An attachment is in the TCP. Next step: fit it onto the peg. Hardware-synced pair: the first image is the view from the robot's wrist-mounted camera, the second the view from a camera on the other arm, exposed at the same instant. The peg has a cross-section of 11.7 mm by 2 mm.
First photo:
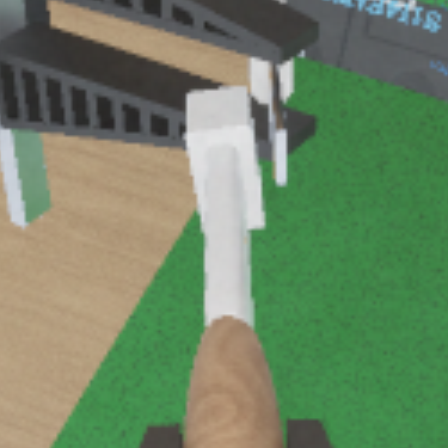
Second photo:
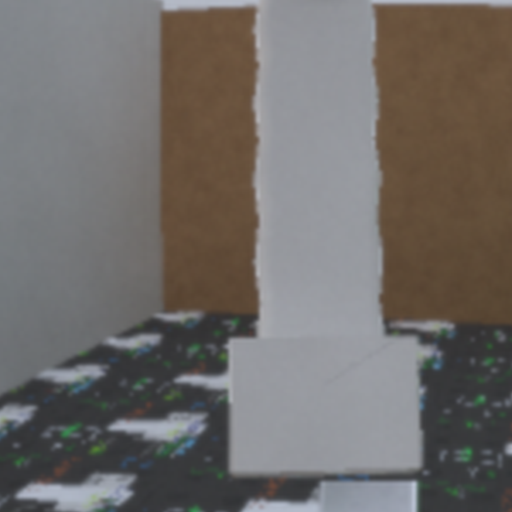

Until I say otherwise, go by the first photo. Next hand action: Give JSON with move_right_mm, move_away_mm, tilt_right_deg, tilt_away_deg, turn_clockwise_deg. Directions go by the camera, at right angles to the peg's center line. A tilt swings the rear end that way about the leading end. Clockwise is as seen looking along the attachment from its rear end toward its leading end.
{"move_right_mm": 9.7, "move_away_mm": 5.4, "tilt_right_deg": 0, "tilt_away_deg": 2, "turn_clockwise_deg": 7}
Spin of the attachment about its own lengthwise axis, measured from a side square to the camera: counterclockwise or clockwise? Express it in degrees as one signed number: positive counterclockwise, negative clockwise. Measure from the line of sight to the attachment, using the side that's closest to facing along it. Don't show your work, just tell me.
7
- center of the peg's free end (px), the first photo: [280, 158]
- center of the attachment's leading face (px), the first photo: [224, 138]
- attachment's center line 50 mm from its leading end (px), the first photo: [230, 318]
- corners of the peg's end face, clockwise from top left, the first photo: [275, 131], [286, 131], [286, 183], [275, 184]
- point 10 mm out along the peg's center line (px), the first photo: [284, 189]
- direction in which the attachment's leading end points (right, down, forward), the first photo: [-0.05, -0.60, 0.80]
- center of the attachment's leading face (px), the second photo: [324, 474]
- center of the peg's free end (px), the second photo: [368, 481]
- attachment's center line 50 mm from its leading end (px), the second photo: [315, 47]
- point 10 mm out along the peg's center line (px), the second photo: [369, 397]
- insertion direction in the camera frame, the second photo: [-0.01, 1.00, -0.02]
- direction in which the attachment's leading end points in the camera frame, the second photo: [0.03, 1.00, -0.02]
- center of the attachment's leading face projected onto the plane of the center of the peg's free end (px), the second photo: [323, 479]
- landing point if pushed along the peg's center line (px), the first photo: [224, 136]
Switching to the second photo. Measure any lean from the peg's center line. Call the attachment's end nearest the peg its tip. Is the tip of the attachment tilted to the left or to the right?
The tip is tilted to the right.
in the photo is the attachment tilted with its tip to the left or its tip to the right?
right
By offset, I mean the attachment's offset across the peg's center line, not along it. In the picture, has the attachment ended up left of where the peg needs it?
Yes
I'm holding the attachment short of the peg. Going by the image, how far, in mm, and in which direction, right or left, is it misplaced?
5.1 mm, left
